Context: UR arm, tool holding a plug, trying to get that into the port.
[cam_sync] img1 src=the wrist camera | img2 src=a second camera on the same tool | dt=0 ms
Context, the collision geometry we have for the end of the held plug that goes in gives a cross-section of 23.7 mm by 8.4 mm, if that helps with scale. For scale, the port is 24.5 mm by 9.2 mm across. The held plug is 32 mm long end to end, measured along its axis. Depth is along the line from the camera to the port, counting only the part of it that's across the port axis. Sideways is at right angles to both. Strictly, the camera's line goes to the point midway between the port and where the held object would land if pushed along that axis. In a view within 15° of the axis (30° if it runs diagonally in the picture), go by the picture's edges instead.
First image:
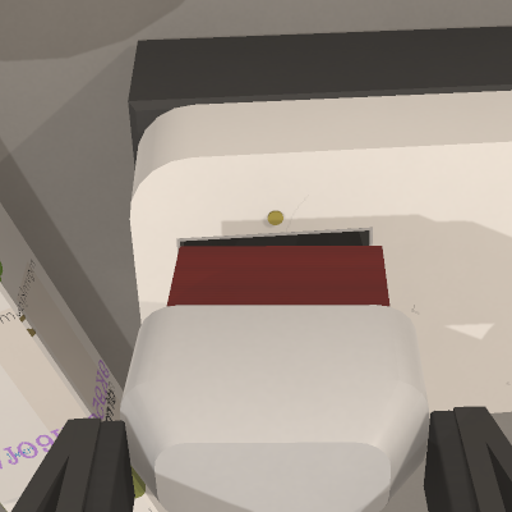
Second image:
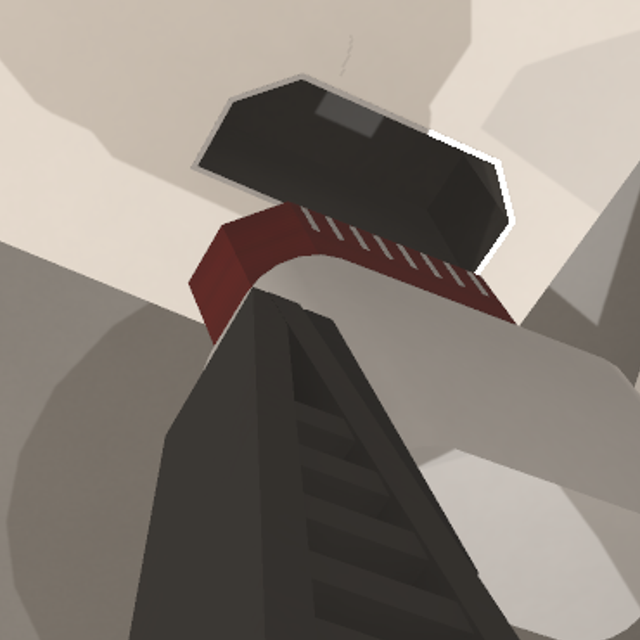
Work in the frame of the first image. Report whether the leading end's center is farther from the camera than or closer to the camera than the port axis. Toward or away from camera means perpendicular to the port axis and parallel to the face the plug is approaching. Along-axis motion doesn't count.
Closer
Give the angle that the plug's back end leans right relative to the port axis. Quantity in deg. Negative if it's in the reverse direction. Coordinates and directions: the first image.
-6
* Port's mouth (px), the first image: (276, 265)
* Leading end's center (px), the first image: (281, 274)
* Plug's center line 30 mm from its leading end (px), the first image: (273, 466)
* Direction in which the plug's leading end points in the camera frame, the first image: [0.00, -0.48, 0.88]
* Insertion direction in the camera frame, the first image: [-0.10, -0.48, 0.87]
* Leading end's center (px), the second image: (354, 285)
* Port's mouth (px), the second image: (366, 174)
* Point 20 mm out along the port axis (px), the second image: (427, 289)
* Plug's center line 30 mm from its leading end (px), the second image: (500, 530)
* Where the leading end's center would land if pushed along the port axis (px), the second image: (330, 231)
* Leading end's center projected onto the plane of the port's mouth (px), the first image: (275, 231)
